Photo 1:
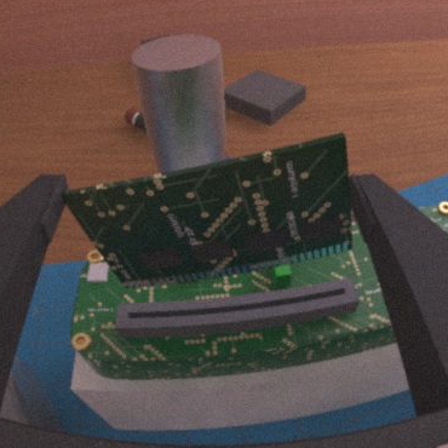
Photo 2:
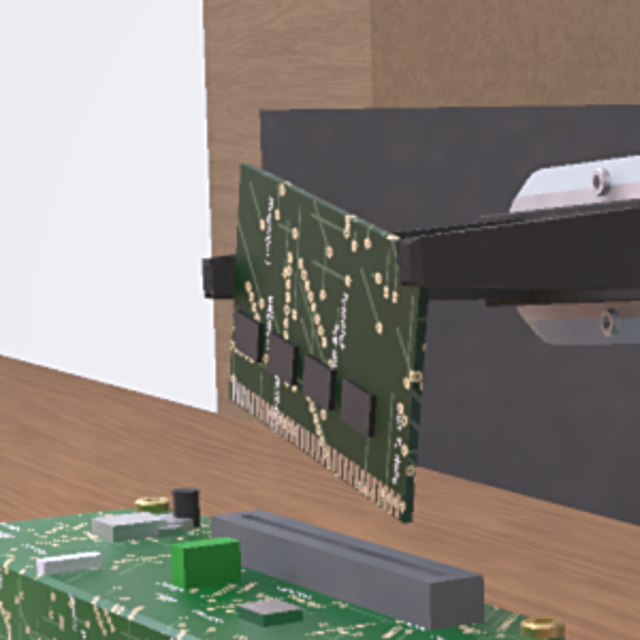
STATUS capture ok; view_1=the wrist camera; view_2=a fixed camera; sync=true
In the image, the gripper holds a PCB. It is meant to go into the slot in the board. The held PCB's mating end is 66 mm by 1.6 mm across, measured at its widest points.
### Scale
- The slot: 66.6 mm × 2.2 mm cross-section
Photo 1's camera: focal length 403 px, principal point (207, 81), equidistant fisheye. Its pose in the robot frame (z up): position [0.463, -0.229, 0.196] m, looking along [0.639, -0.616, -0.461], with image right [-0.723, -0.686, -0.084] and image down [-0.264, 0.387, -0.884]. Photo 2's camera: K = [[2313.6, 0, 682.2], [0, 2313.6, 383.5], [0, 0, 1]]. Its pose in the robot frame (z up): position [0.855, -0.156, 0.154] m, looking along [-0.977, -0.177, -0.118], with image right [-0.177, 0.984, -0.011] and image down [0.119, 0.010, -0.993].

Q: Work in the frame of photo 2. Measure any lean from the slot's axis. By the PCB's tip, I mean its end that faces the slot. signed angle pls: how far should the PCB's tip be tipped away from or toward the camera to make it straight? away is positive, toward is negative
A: -9°
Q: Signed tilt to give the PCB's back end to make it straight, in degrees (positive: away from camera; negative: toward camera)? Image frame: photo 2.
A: +9°
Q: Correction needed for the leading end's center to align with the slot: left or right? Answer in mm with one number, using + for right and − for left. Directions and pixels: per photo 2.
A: 3
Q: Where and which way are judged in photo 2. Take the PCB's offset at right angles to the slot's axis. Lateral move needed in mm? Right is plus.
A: 3 mm
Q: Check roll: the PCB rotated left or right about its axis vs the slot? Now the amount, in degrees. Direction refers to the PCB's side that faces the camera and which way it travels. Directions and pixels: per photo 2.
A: left, 3°
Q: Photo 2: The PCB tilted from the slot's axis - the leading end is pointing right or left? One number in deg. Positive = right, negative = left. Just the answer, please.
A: -5
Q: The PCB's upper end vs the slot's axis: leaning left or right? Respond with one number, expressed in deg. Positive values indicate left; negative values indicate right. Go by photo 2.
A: -5
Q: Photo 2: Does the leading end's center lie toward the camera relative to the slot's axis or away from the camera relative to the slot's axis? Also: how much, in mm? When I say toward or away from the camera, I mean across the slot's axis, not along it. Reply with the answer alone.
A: toward, 1 mm
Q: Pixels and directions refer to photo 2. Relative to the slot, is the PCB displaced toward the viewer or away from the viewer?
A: Toward the viewer
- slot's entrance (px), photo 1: (237, 308)
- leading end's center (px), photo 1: (235, 272)
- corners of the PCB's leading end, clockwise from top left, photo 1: (130, 284), (346, 246), (348, 250), (129, 288)
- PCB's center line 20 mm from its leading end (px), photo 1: (217, 229)
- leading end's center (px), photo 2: (314, 456)
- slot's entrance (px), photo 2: (337, 543)
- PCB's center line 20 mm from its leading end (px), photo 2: (321, 334)
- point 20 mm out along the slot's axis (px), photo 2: (333, 419)
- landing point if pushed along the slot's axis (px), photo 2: (316, 545)
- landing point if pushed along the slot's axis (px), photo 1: (237, 298)
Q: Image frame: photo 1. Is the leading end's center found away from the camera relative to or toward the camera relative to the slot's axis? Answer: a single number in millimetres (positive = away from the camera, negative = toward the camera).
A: 4
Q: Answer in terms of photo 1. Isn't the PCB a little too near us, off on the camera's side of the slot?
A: No
